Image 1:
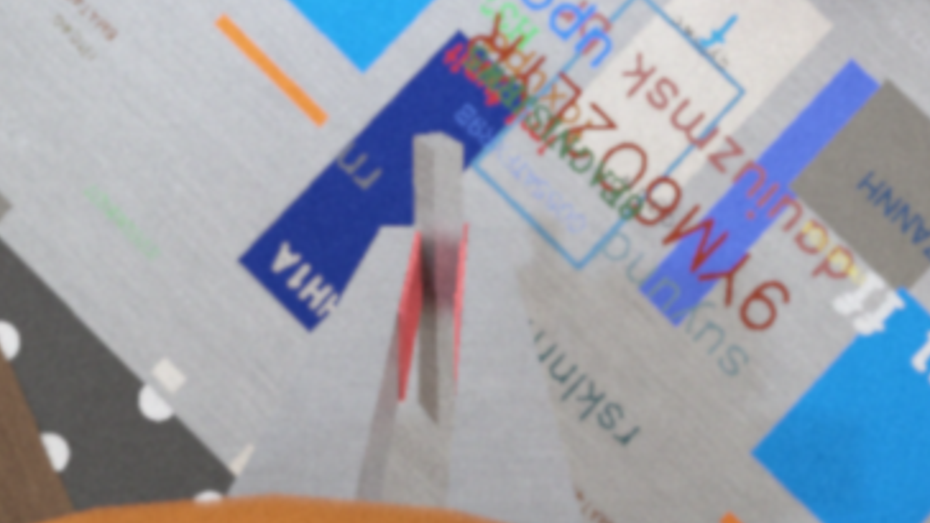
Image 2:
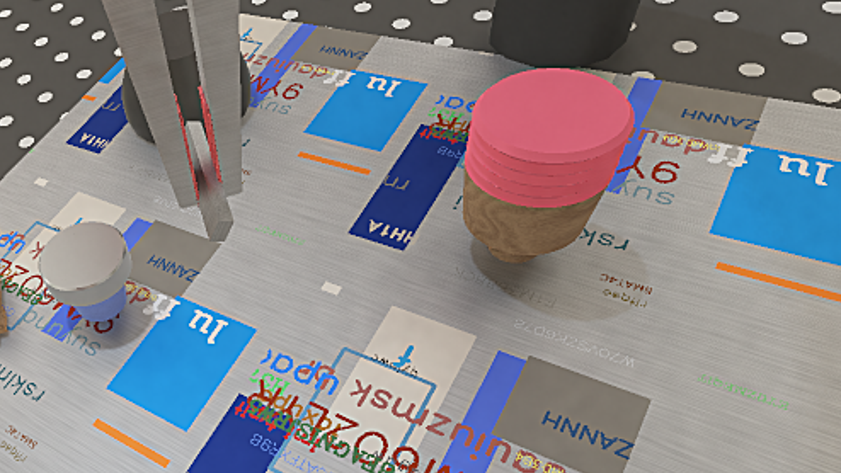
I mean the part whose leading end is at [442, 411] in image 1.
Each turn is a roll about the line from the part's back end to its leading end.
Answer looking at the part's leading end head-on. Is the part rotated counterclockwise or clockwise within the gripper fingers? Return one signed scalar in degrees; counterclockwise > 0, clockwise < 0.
-25

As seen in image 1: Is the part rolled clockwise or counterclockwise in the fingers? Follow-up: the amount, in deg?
25 degrees counterclockwise
